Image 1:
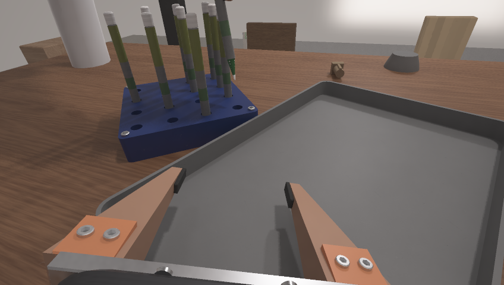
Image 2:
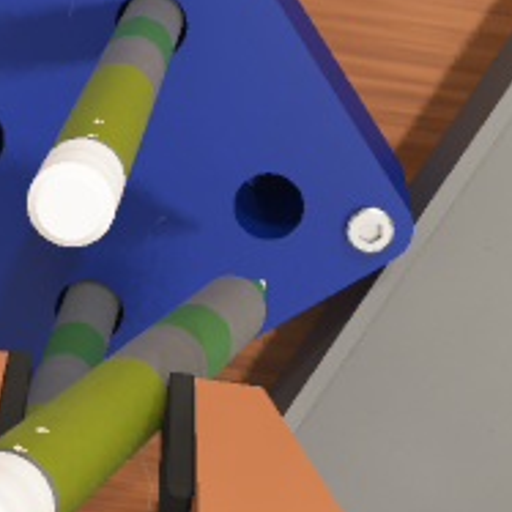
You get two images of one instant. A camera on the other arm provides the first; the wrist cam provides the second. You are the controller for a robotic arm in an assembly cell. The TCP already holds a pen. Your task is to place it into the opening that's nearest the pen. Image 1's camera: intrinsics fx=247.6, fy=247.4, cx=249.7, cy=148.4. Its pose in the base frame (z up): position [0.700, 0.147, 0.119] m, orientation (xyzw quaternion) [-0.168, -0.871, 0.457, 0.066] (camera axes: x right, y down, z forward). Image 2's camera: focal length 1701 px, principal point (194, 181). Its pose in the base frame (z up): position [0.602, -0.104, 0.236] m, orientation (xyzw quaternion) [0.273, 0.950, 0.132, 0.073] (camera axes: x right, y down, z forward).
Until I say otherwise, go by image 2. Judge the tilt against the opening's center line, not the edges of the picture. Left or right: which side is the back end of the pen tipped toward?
Left
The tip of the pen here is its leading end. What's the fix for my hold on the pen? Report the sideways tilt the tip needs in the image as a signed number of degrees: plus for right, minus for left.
-11°
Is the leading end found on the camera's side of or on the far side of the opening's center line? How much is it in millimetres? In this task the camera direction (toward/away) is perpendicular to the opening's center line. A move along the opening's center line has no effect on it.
Far side, 1.3 mm
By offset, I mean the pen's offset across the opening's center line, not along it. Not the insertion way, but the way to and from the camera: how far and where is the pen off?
1.3 mm too far from the camera
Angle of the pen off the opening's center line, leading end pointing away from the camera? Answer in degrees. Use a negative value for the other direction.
10
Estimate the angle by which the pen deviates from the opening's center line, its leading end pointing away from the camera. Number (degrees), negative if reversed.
10
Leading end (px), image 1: (234, 80)
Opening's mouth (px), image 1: (237, 107)
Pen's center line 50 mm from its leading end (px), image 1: (222, 13)
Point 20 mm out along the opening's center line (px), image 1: (235, 85)
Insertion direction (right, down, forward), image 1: [0.04, 0.82, 0.57]
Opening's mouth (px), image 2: (268, 206)
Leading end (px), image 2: (262, 283)
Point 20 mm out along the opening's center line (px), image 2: (264, 257)
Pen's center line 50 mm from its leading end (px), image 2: (151, 378)
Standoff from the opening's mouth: 25.5 mm
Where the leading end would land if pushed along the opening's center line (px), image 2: (267, 216)
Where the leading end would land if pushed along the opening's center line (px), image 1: (236, 107)
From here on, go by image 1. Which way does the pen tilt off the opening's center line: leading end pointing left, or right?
Right
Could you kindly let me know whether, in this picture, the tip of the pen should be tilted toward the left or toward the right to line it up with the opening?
The tip should be tilted toward the left.
